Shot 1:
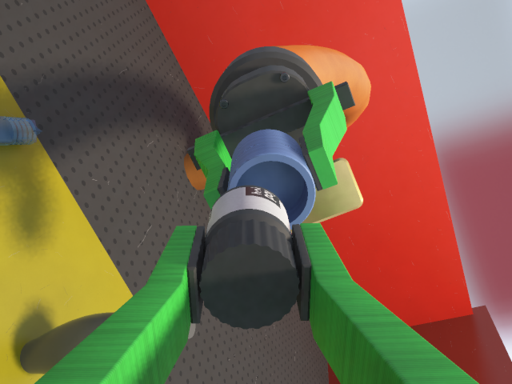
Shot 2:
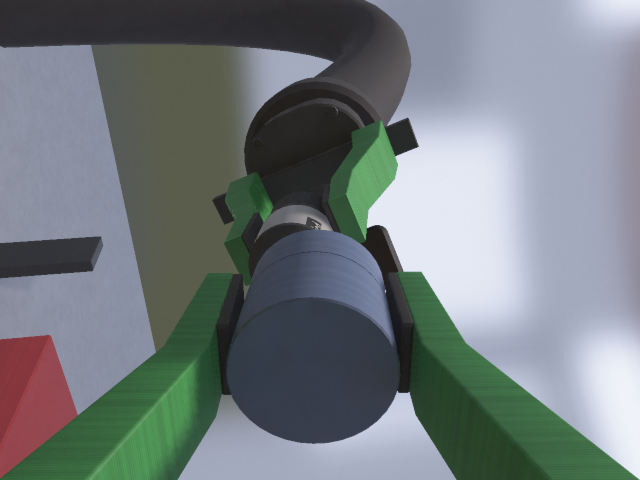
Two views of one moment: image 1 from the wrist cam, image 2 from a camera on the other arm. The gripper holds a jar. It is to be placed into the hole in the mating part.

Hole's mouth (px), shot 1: [271, 195]
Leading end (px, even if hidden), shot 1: [248, 219]
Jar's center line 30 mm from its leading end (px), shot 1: [249, 273]
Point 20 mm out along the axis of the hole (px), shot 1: [274, 223]
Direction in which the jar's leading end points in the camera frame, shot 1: [-0.02, -0.35, 0.93]
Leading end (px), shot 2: [291, 269]
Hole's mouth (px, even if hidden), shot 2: [317, 290]
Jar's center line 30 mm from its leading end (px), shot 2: [301, 230]
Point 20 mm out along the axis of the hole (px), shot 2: [319, 254]
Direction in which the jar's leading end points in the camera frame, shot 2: [-0.05, 0.35, -0.94]
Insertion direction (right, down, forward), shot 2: [-0.02, 0.37, -0.93]
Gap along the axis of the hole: 16.2 mm
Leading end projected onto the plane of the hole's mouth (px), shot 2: [286, 300]
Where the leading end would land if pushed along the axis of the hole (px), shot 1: [248, 197]
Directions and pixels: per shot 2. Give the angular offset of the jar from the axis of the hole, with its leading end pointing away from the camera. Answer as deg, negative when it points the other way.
-1
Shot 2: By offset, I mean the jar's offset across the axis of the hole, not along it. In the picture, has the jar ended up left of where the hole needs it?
Yes
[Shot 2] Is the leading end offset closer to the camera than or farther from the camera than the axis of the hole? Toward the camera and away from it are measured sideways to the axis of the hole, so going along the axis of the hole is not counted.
Farther
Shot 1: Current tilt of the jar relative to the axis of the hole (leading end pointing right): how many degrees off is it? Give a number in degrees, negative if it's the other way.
-1
